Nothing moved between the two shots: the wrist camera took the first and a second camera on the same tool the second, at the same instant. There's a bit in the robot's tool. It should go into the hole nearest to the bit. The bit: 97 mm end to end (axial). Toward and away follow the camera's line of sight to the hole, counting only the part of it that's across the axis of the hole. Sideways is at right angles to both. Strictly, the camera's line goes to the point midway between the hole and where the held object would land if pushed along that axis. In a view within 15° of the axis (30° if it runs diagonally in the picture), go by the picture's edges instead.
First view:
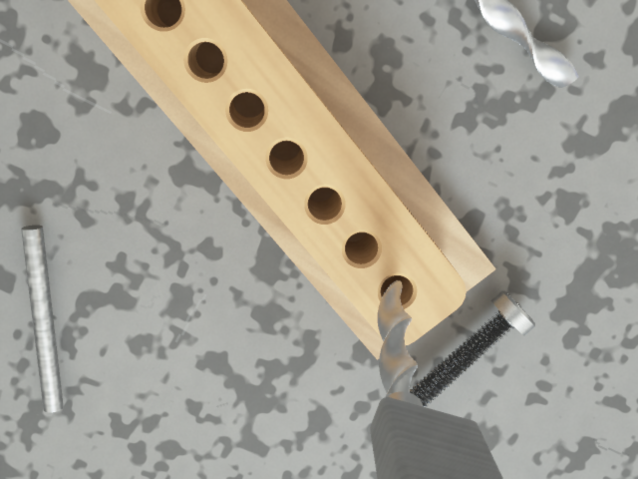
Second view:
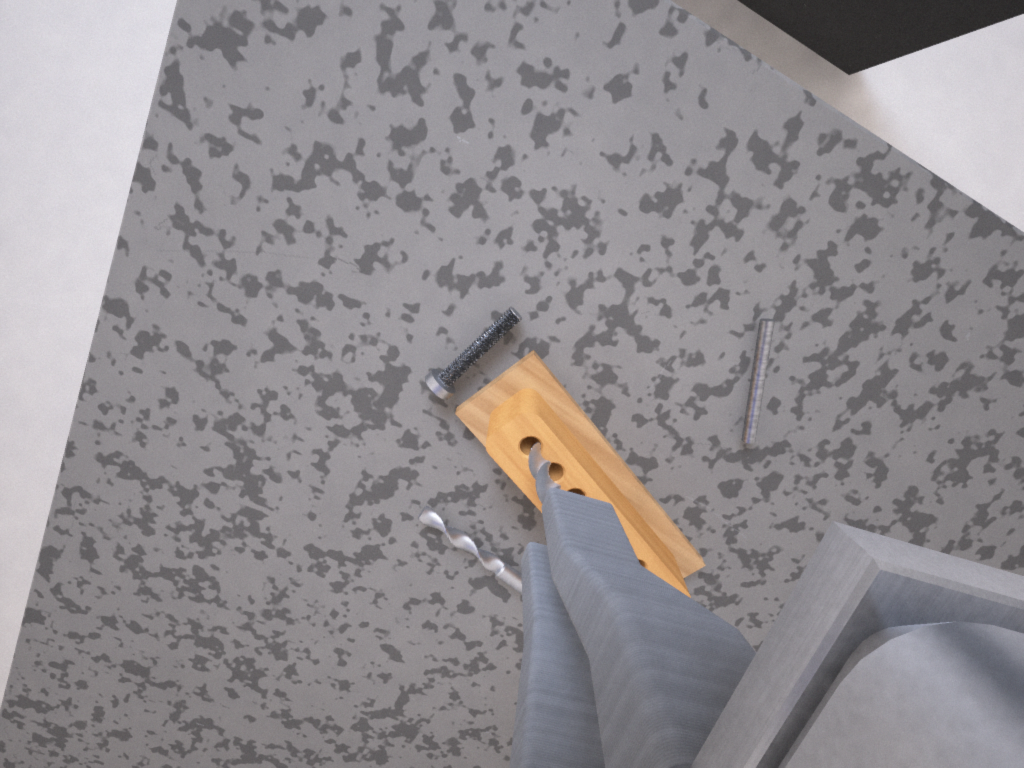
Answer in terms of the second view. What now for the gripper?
Tilt the bit's tail end 6.5° to the left and 7.1° away from the viewer, pivoting on its leading end. Shift the bit 1.7 mm to the left and 0.5 mm toward the viewer. Then guide it straight in.
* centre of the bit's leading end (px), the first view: (392,294)
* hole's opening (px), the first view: (397,292)
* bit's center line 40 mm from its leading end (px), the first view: (398,373)
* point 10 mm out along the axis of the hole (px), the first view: (403,304)
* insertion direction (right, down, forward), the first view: [-0.07, -0.26, 0.96]
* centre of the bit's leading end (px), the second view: (534,451)
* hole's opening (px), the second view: (530,447)
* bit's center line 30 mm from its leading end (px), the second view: (545,480)
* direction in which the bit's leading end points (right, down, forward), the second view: [-0.09, -0.23, 0.97]
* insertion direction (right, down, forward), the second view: [0.02, -0.35, 0.94]
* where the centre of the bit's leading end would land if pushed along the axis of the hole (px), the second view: (534,448)
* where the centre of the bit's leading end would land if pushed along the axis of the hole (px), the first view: (391,290)
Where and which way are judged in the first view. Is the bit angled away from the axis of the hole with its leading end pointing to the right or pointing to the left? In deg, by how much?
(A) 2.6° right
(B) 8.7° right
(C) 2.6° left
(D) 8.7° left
B
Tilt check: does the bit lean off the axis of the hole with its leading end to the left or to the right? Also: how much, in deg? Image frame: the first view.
right, 8.7°
